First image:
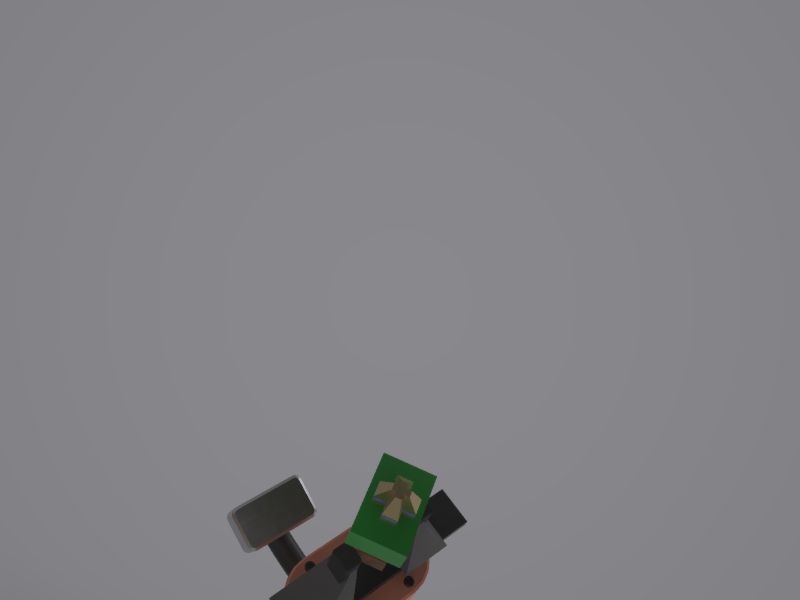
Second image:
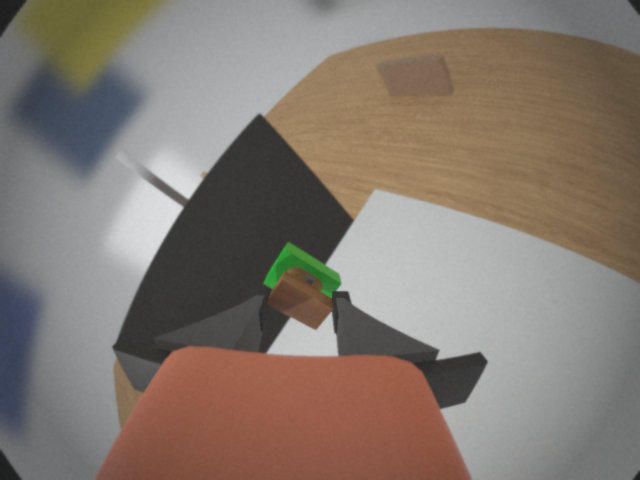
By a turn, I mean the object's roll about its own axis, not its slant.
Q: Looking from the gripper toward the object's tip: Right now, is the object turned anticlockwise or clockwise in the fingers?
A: Clockwise
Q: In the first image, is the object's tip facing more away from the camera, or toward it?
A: Toward
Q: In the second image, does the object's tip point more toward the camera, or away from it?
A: Away
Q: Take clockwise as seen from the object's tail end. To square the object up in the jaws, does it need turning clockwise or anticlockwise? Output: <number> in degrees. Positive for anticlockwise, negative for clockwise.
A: 32
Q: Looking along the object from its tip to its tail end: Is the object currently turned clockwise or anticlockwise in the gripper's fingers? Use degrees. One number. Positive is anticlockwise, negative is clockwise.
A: 32
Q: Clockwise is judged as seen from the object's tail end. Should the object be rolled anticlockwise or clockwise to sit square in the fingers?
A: Anticlockwise
